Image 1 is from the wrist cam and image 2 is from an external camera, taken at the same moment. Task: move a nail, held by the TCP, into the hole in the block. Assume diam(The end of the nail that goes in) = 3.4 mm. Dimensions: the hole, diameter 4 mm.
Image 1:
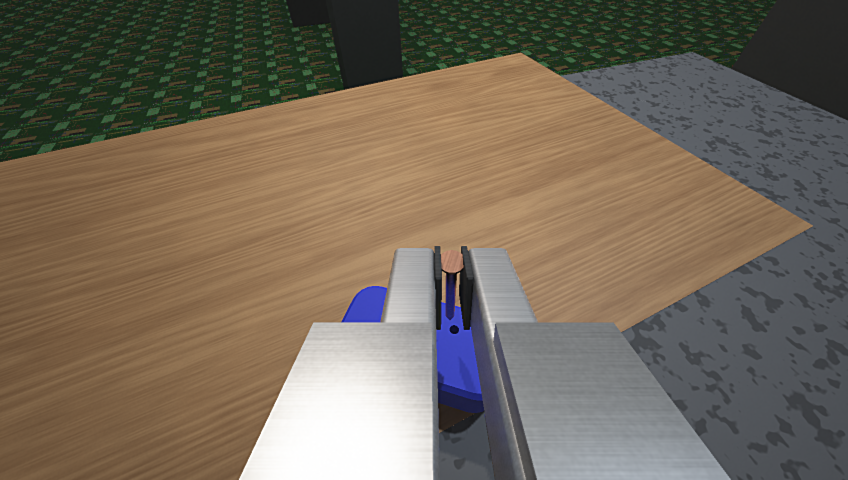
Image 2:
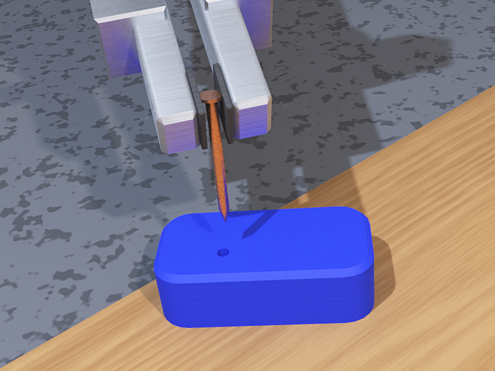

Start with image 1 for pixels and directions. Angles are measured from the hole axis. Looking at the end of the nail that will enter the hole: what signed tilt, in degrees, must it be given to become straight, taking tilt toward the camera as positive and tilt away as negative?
5°

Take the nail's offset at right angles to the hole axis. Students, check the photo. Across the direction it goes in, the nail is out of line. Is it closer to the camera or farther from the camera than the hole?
Closer

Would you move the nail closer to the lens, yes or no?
No

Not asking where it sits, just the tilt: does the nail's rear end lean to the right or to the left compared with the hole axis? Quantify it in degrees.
Left, 1°
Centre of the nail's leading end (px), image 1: (449,319)
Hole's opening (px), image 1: (454,329)
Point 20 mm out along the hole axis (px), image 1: (457,306)
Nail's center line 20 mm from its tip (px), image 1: (450,297)
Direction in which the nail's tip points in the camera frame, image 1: [0.04, 0.58, 0.81]
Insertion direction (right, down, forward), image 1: [0.00, 0.64, 0.77]
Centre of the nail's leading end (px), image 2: (225,222)
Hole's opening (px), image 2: (223,252)
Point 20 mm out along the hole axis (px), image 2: (215,202)
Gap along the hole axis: 10.9 mm
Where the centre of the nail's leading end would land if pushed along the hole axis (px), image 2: (229,248)
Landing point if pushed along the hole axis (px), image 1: (448,331)

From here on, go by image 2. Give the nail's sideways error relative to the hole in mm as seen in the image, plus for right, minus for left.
+2.2 mm
